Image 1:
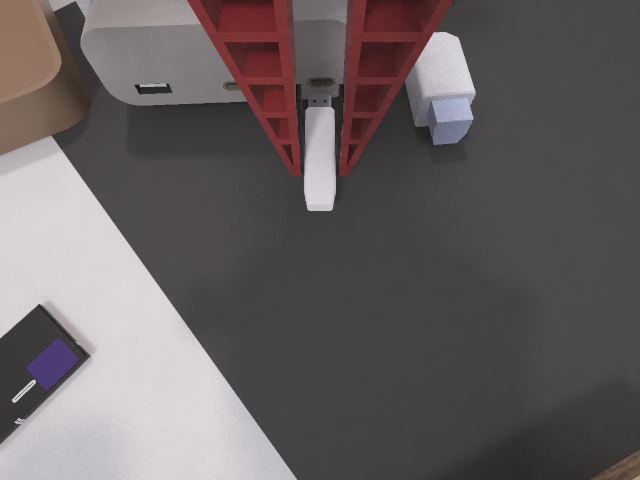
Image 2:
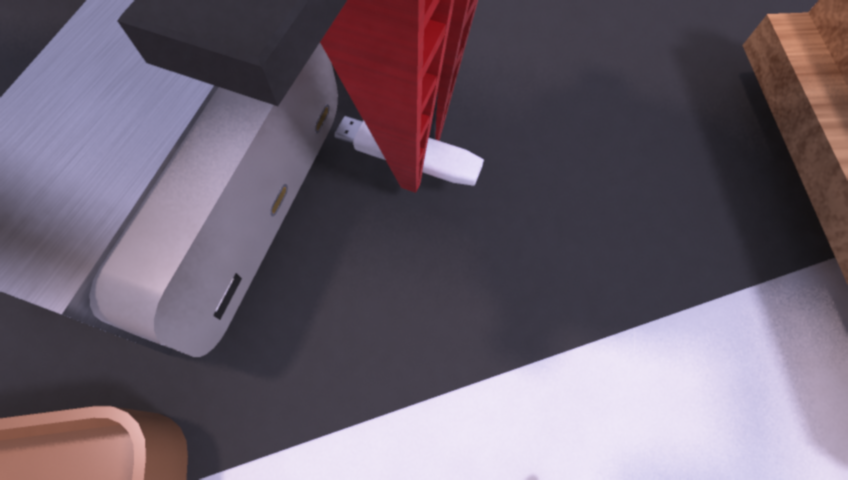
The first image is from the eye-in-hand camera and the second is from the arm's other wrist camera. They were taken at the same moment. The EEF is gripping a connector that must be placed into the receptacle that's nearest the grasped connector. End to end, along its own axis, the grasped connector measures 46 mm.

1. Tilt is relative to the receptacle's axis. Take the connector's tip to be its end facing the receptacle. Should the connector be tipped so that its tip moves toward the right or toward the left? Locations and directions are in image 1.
Its tip should move toward the left.

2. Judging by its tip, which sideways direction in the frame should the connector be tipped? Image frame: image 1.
Left

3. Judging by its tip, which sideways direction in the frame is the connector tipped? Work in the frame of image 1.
Right
